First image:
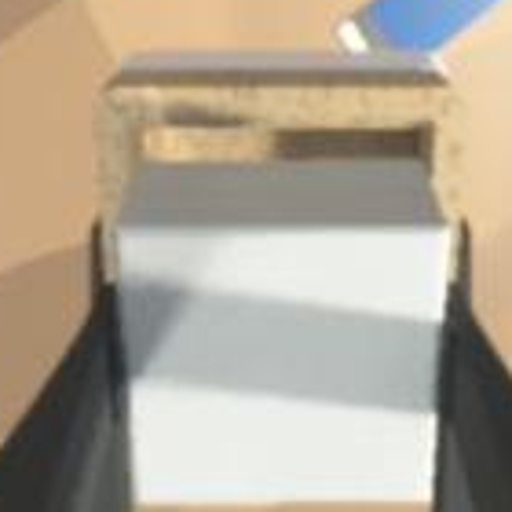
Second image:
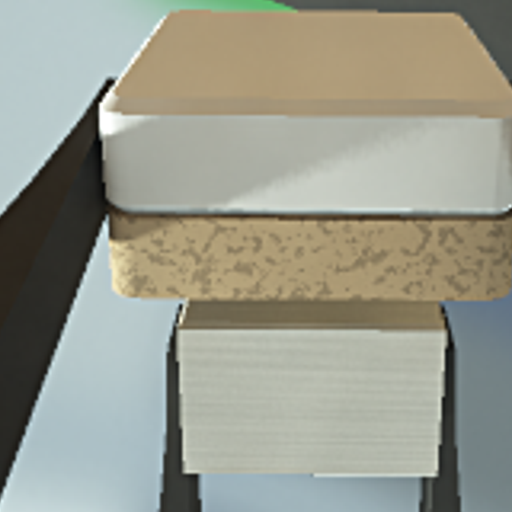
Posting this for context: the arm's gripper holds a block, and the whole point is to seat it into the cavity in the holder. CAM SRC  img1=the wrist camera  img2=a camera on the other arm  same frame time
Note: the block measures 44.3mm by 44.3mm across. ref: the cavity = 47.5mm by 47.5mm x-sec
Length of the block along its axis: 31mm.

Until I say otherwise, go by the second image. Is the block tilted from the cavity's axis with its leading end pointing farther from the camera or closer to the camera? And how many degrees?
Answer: 0 degrees
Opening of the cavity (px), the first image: (281, 262)
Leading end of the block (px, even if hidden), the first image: (281, 286)
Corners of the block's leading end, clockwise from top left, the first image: (145, 163), (415, 163), (402, 395), (160, 397)
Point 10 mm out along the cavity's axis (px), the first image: (281, 286)
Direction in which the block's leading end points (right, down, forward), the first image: [-0.01, -0.44, 0.90]
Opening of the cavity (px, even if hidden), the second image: (312, 212)
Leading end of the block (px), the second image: (312, 261)
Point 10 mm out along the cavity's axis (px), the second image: (312, 261)
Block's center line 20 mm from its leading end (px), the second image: (311, 353)
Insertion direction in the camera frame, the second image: [0.01, -0.94, -0.33]
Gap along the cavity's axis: 10.1 mm
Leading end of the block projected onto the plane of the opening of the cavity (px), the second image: (312, 212)
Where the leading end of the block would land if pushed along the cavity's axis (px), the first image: (281, 262)
